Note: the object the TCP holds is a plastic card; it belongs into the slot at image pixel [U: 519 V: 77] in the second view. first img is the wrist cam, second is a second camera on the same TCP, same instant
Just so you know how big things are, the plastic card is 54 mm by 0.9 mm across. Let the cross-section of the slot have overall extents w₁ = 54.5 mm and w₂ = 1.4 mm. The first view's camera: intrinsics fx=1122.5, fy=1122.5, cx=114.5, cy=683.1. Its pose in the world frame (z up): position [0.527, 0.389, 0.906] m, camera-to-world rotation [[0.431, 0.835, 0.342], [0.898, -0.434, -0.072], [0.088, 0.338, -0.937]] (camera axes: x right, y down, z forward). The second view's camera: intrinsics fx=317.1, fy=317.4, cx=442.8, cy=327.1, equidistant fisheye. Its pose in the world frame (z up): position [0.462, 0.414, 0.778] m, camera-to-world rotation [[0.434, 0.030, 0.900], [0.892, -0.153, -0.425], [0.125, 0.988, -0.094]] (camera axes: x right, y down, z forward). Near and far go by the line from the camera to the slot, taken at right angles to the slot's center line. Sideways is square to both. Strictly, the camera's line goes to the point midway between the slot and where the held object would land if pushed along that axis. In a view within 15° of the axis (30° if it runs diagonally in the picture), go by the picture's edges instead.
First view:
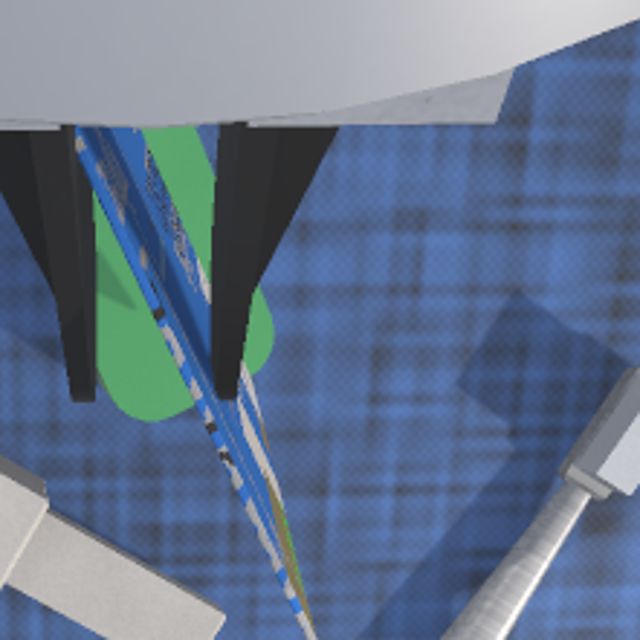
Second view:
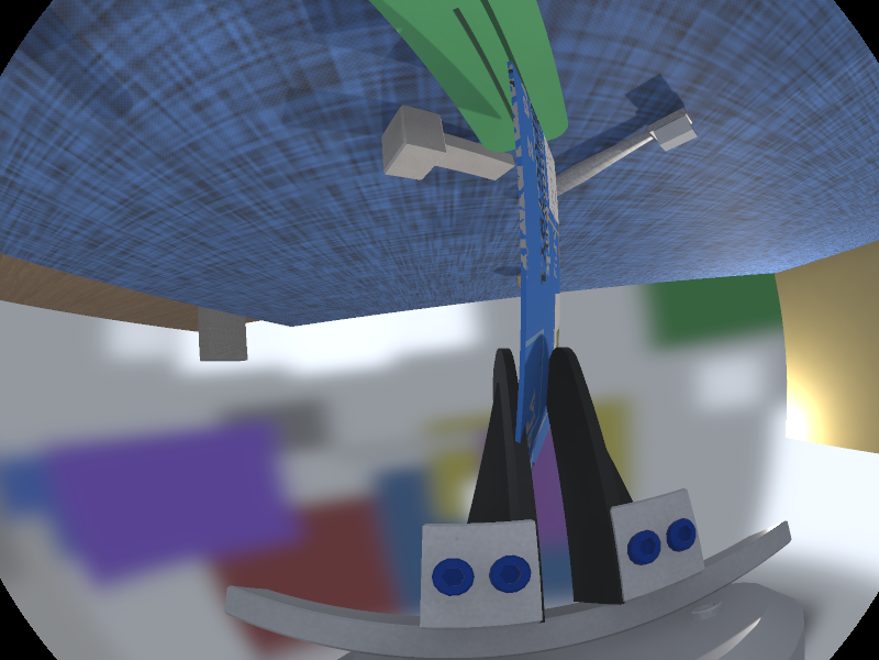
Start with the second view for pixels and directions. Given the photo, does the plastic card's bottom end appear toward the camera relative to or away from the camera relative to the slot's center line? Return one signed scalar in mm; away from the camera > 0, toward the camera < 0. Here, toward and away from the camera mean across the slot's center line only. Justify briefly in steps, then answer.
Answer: Leading end at (538,123), slot at (519,77)
Gap along the axis ≈ 13.3 mm
Pushed straight in, it lands at (525,90)
Its miss has a component of 14.3 px away from the camera
Scale that way ≈ 2.49 px/mm
Offset = 14.3 / 2.49 = 5.7 mm
Answer: 5.7
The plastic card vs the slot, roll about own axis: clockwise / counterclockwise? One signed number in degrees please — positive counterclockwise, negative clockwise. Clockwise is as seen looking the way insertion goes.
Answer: 1
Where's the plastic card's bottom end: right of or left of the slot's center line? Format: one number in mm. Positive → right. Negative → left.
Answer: 0.2
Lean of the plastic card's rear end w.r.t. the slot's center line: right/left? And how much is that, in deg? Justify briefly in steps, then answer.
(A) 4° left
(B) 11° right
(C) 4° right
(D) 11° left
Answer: Leading end at (538,123)
50 mm back along its center line: (546,316)
If it were straight, that would be at (587,314)
The difference has a component of 42.3 px left
At about 4.33 px/mm, that's 42.3 / 4.33 = 9.8 mm
Its rear end leans asin(9.8 / 50) = 11° that way, so its leading end points right
Answer: D
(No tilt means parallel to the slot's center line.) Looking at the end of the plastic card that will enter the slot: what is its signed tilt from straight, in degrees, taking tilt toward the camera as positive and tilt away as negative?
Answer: 8°
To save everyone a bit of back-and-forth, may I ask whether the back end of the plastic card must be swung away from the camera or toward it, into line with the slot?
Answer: Toward
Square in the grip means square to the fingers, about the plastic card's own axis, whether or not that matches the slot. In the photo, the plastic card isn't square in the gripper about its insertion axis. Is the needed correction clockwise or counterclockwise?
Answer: Clockwise
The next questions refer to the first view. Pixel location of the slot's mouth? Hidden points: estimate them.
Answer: (151,193)
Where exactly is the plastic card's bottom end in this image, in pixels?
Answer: (179,223)
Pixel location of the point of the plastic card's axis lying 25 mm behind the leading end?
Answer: (182,256)
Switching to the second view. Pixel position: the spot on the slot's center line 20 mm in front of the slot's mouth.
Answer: (539,130)
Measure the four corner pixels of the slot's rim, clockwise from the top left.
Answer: (481,2), (487,0), (540,130), (536,131)
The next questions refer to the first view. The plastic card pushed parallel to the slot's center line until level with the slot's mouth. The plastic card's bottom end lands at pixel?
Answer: (167,227)
